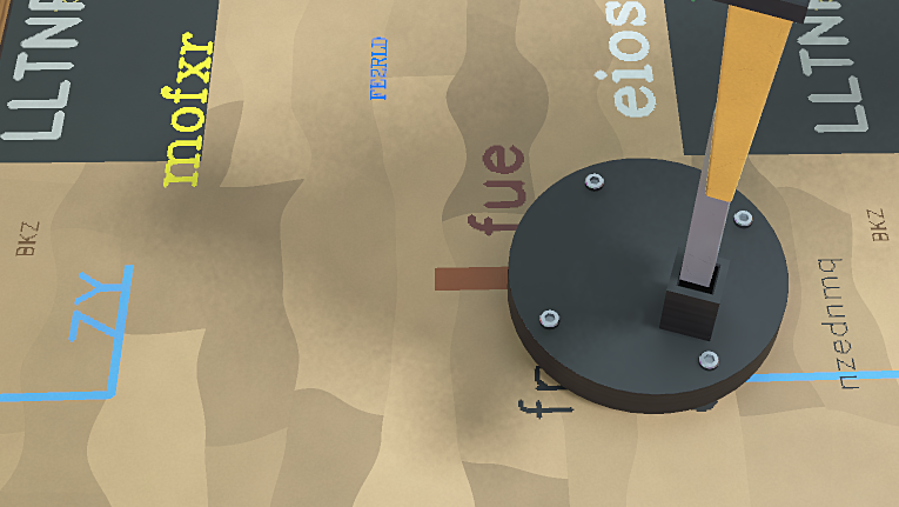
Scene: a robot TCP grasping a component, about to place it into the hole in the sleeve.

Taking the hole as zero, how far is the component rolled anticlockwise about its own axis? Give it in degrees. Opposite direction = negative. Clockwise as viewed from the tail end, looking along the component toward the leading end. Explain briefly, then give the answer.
Across its leading end, its midline runs from (683, 267) to (712, 275)
Matched to the hole, that would run from (682, 267) to (712, 275)
So it's rolled about 2° clockwise
Final answer: -2
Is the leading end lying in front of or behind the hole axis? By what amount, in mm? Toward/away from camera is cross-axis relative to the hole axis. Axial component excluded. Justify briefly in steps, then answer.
Leading end at (697, 271), hole at (698, 275)
Gap along the axis ≈ 0.3 mm
Pushed straight in, it lands at (697, 271)
Its miss has a component of 2.9 px away from the viewer
Scale that way ≈ 2.63 px/mm
Offset = 2.9 / 2.63 = 1.1 mm
Final answer: 1.1 mm behind
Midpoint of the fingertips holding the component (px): (726, 170)
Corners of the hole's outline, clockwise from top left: (685, 257), (719, 265), (712, 293), (678, 284)
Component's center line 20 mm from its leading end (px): (705, 234)
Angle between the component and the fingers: 2 degrees
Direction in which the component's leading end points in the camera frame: [-0.07, 0.61, 0.79]
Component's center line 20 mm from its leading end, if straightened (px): (705, 235)
